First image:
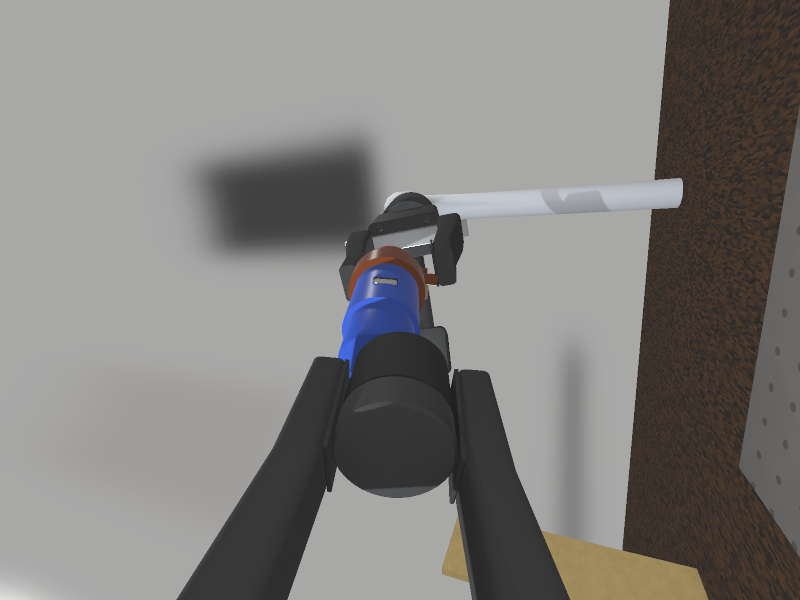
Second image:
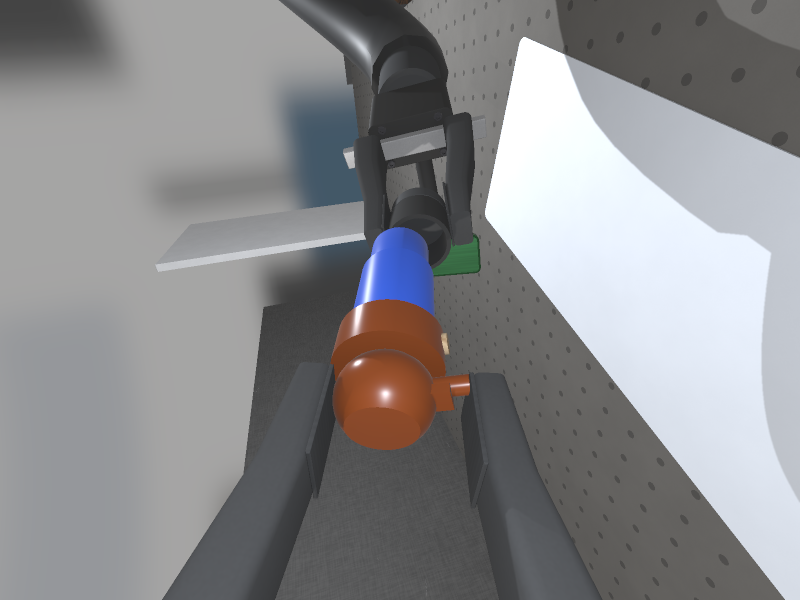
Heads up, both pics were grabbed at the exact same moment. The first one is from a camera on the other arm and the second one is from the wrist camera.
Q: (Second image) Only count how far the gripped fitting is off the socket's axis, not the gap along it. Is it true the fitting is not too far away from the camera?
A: No

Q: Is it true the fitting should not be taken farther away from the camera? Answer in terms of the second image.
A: Yes

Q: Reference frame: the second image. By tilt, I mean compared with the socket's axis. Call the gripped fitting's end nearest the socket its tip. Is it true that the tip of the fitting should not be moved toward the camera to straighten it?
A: Yes

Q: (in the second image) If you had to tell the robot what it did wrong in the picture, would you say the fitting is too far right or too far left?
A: I'd say it's too far left.

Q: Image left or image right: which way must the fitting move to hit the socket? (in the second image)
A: Image right

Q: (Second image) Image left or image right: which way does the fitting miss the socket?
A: Image left
